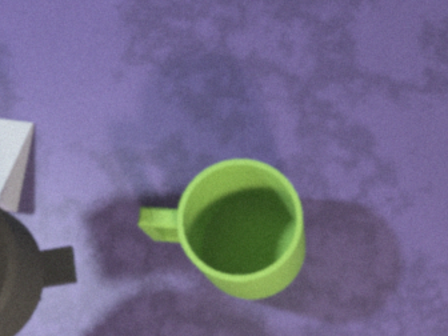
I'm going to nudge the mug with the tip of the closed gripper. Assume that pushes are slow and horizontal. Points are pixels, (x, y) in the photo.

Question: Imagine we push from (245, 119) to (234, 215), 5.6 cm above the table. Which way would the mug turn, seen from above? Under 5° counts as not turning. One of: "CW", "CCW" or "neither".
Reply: neither
